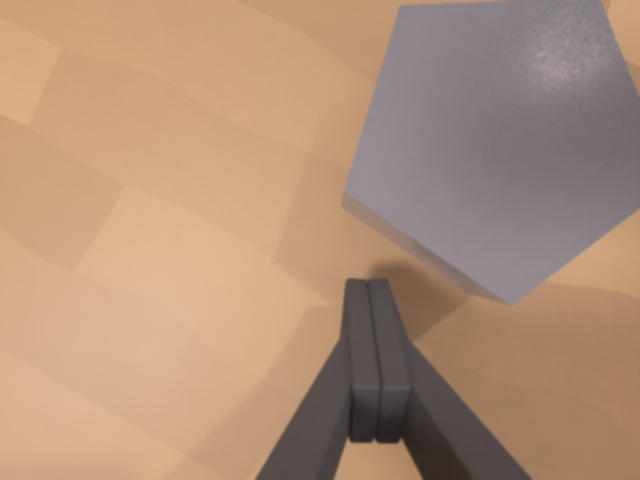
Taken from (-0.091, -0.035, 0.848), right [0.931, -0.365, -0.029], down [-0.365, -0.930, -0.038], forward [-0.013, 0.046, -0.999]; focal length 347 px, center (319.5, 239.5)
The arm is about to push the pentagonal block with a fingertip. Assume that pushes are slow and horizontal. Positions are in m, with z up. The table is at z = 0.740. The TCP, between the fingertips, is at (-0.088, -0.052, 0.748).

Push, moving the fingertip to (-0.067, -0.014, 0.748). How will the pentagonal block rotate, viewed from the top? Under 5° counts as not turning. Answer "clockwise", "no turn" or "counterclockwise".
clockwise

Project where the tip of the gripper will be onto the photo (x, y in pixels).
(383, 153)

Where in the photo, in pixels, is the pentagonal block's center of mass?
(479, 151)

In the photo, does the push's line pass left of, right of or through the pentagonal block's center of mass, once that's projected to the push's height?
Left of it
